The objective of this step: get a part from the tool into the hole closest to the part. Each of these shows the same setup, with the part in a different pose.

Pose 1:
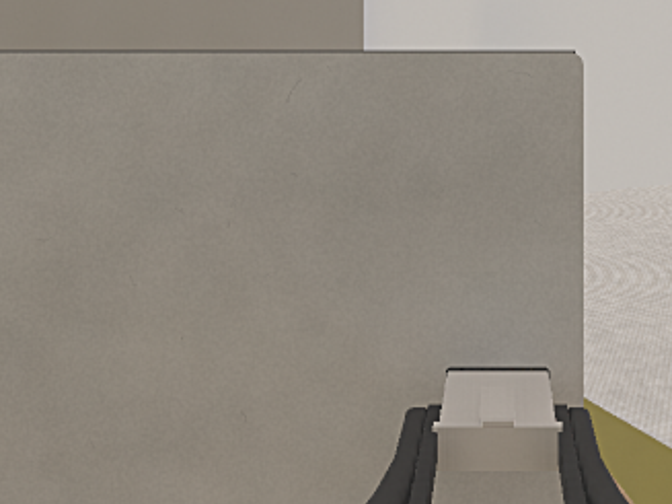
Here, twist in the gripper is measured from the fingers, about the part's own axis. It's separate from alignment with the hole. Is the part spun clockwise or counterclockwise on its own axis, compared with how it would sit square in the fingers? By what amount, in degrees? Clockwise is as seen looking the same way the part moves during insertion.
0°
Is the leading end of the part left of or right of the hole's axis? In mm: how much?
0.0 mm
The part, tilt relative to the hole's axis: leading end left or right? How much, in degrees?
0°
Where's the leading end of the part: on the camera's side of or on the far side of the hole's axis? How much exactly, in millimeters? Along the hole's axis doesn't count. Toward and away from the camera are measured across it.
0.0 mm

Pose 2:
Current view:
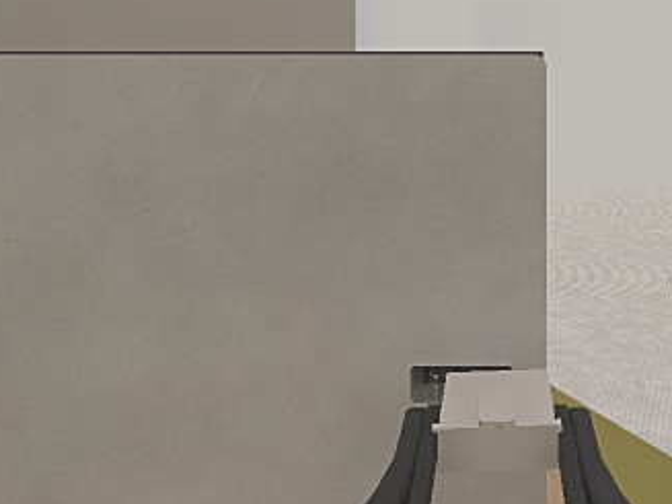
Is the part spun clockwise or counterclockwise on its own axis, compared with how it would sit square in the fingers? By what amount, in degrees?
counterclockwise, 2°
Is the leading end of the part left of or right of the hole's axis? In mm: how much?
right, 6.8 mm
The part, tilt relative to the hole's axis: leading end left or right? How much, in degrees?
0°
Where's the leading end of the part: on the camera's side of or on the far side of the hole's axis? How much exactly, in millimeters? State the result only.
camera's side, 0.7 mm

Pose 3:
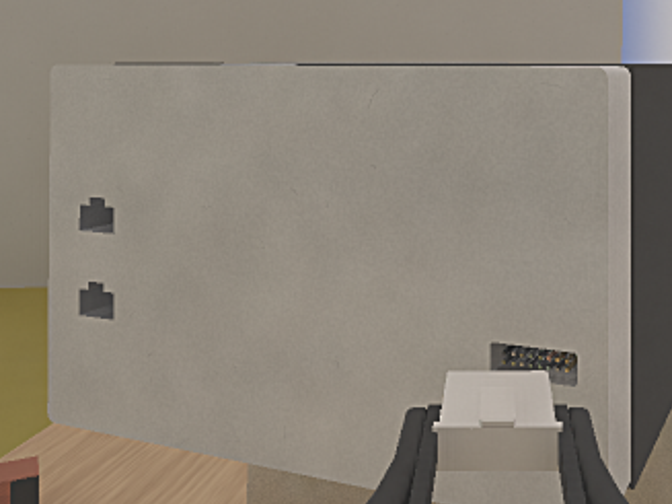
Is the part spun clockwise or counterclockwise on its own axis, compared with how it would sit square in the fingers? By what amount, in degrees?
0°
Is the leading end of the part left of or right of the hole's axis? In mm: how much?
right, 0.4 mm
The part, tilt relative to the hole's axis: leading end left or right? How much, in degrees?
left, 21°
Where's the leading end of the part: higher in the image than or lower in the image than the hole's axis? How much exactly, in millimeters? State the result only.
higher, 2.6 mm

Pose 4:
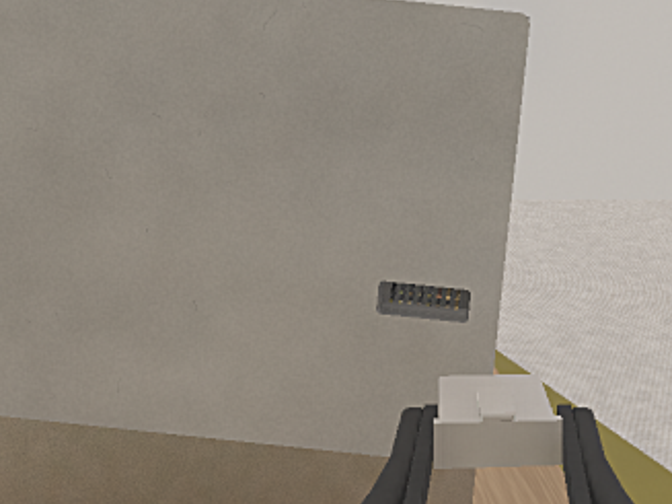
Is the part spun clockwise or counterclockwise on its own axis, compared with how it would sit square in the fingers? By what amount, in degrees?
0°
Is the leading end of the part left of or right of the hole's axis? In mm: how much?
right, 15.5 mm
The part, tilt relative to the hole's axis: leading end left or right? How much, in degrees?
left, 3°
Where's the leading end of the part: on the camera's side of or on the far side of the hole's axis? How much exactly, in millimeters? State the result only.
far side, 8.9 mm

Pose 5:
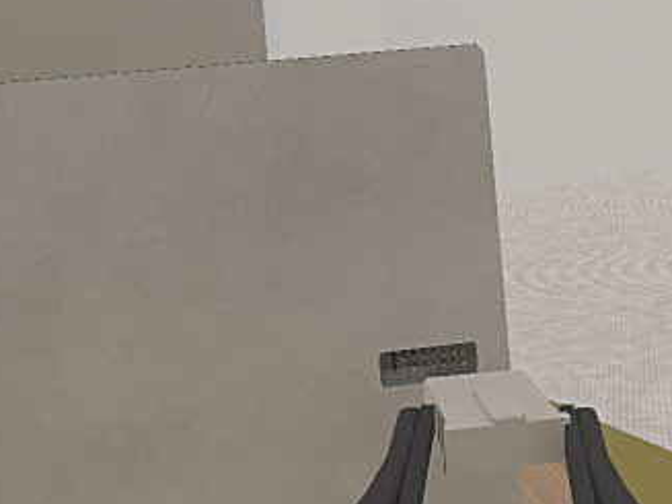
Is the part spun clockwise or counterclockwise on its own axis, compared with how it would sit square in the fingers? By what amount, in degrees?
0°
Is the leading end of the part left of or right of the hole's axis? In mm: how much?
right, 7.9 mm
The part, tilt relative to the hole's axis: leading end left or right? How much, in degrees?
left, 8°
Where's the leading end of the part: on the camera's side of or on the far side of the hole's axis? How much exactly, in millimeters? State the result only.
far side, 2.4 mm

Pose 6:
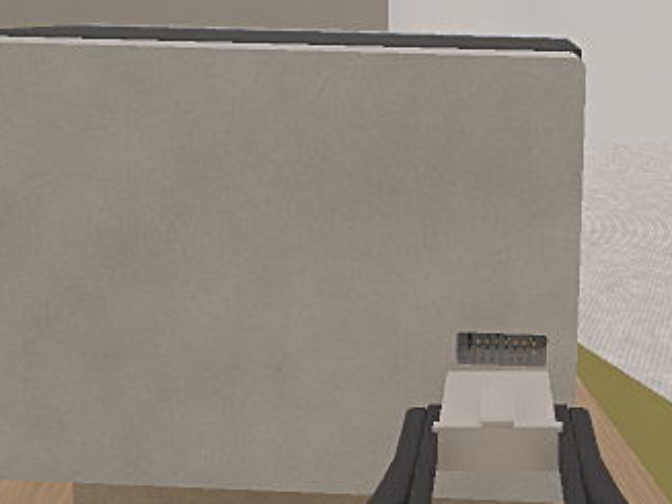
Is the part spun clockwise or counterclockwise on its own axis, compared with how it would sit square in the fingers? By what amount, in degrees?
0°
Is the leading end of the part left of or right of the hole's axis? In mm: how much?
left, 0.2 mm
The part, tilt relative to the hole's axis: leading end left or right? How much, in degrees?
left, 1°
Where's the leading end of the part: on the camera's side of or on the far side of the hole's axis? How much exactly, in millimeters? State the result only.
camera's side, 1.9 mm

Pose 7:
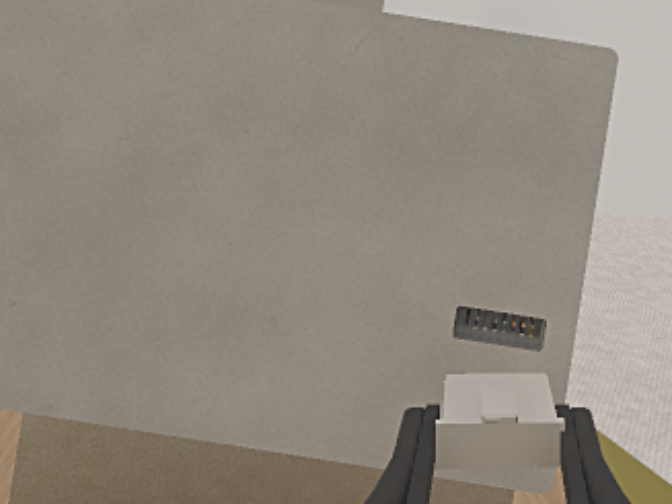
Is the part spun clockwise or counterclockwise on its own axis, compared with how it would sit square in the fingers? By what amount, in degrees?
0°
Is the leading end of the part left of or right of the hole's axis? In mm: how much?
left, 0.7 mm
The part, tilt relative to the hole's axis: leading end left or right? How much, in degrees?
left, 1°
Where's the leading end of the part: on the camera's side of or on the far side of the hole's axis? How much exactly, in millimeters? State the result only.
far side, 4.8 mm

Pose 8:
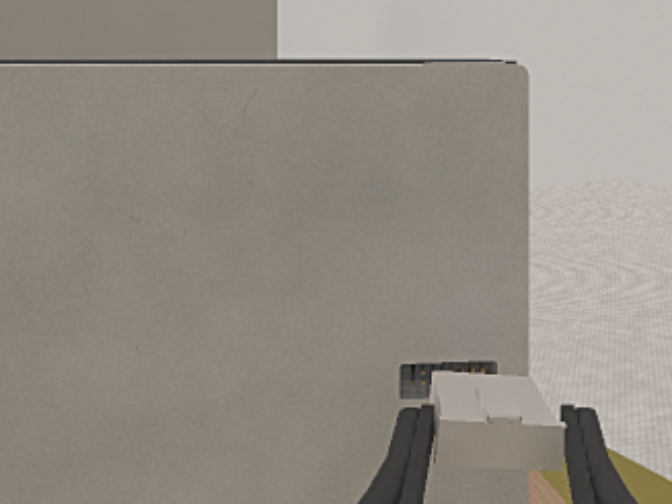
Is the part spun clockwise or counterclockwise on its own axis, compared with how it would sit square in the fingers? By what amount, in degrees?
clockwise, 6°
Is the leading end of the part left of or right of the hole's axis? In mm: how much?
right, 5.7 mm
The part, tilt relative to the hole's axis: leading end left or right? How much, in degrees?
left, 3°
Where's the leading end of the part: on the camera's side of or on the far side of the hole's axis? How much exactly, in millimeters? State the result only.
camera's side, 0.7 mm
